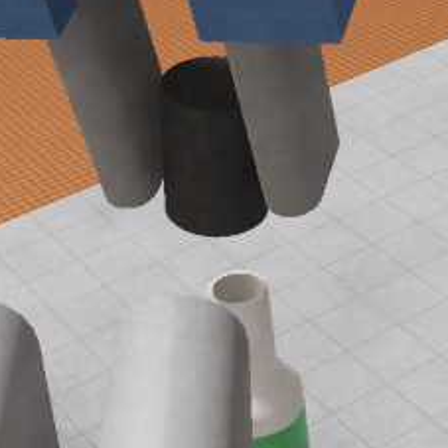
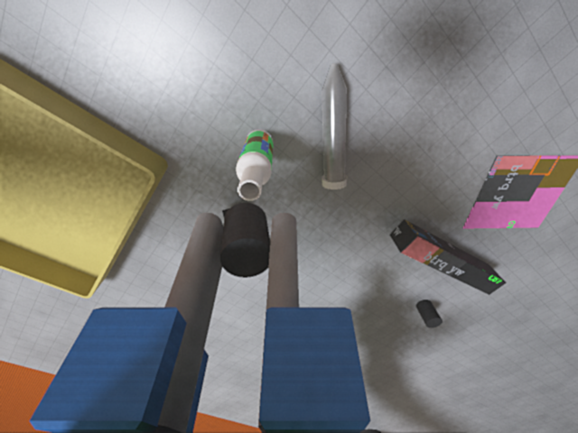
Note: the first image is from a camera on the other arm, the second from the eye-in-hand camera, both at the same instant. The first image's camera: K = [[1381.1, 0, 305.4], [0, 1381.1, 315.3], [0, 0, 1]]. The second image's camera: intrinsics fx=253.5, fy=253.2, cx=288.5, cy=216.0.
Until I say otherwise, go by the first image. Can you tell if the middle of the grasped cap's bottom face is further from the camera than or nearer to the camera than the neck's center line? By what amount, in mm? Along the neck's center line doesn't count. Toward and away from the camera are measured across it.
3.4 mm nearer

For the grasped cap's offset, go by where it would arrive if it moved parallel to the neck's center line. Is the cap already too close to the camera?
Yes

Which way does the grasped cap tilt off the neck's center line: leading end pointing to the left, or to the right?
Left

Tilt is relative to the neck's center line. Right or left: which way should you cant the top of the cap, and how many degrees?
Left, 6.7 degrees

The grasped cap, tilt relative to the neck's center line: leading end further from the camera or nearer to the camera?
Further

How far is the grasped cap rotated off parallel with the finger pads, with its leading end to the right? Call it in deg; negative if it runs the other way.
-9.1
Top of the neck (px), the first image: [237, 287]
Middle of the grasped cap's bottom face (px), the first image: [216, 208]
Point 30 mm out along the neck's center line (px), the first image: [215, 134]
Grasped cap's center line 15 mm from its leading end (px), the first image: [216, 127]
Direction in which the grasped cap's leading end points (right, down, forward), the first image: [-0.04, 0.78, 0.63]
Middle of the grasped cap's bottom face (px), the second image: [245, 220]
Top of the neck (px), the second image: [249, 190]
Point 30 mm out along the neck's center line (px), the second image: [241, 230]
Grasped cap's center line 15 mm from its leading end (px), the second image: [246, 244]
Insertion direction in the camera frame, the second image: [-0.03, -0.54, 0.84]
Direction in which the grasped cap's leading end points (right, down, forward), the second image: [-0.16, -0.53, 0.83]
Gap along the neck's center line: 18.5 mm
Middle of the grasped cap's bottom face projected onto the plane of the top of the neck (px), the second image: [250, 197]
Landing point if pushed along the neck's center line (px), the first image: [230, 300]

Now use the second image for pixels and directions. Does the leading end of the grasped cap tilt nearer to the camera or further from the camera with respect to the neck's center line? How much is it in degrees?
2.1 degrees further

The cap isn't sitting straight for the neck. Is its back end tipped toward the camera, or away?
Toward

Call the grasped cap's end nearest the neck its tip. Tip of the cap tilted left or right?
Left

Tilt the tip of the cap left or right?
Right
